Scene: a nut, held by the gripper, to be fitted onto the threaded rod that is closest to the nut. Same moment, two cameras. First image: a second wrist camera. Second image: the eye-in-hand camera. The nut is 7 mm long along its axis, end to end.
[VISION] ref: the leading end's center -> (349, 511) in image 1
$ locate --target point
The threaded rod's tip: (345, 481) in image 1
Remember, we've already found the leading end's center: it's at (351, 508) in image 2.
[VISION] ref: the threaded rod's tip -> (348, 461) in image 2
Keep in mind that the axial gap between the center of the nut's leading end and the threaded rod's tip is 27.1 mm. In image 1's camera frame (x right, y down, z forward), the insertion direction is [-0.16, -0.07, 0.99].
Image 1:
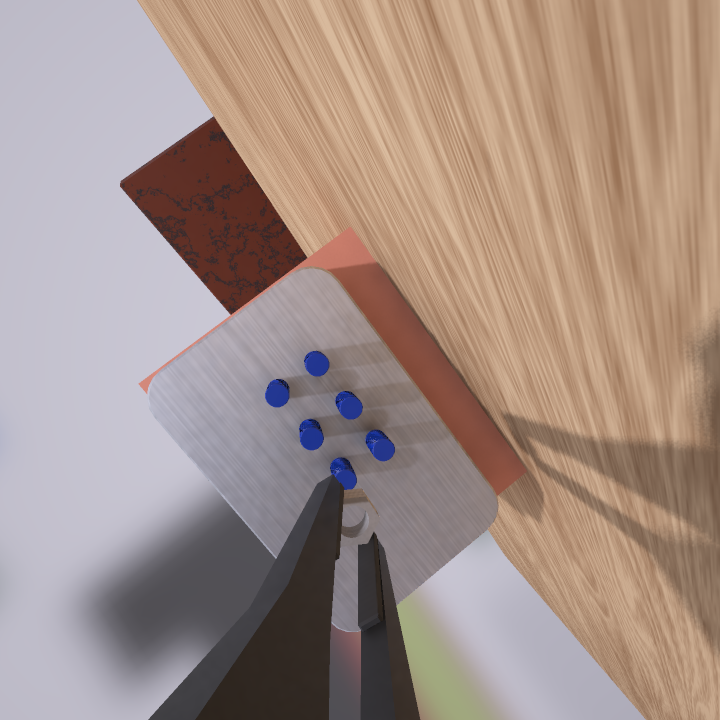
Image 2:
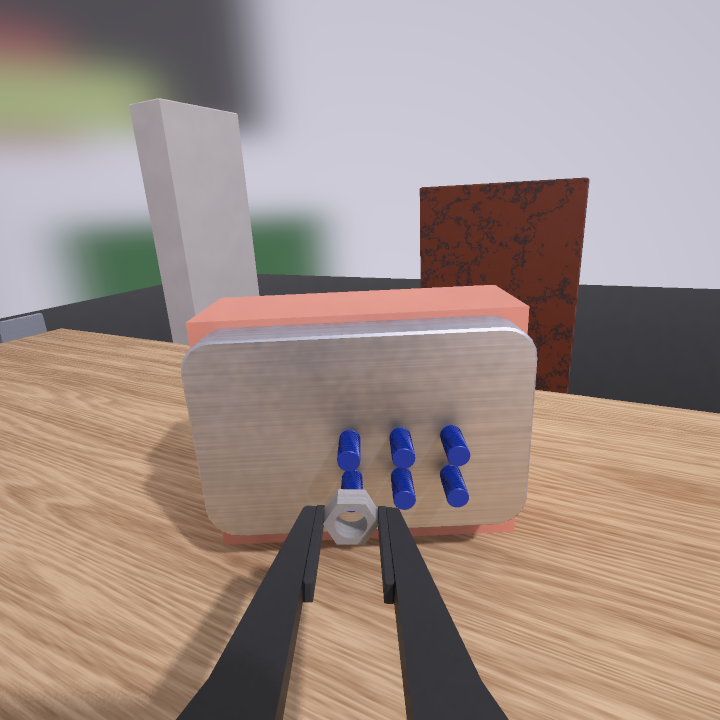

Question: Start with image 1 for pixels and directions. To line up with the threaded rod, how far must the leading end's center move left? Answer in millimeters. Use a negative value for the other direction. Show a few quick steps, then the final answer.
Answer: Leading end at (349, 511), threaded rod at (345, 481)
Gap along the axis ≈ 27.1 mm
Pushed straight on, it lands at (339, 480)
Its miss has a component of 5.4 px left
Scale that way ≈ 3.01 px/mm
Offset = 5.4 / 3.01 = 1.8 mm
Final answer: -1.8

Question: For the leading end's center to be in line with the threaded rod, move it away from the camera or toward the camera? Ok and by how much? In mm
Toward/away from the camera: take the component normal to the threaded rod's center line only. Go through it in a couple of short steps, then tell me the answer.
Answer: Image 1: leading end at (349, 511), threaded rod at (345, 481)
Image 2: leading end at (351, 508), threaded rod at (348, 461)
Let g be the gap along the axis, d the offset away from image 1's camera, and s the offset to the right in image 1
s ≈ -1.8 mm
In image 1 it looks 8.1 mm out along the axis: 0.33 g + 0.94 d + 0.02 s = 8.1
In image 2 it looks 12.7 mm out along the axis: 0.52 g - 0.2 d + 0.83 s = 12.7
Solving: g = 27.0 mm, d = -0.8 mm
Final answer: away, 0.8 mm
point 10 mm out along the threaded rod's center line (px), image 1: (349, 491)
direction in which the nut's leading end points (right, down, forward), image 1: [-0.16, -0.07, 0.99]
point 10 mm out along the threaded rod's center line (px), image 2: (347, 478)
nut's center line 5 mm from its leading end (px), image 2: (351, 520)
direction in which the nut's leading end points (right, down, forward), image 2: [-0.01, -0.32, 0.95]
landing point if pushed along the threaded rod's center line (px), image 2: (352, 457)

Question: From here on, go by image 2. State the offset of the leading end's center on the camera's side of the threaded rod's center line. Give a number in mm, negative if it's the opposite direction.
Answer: 1.5

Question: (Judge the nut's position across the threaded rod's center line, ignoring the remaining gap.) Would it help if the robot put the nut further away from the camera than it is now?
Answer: Yes
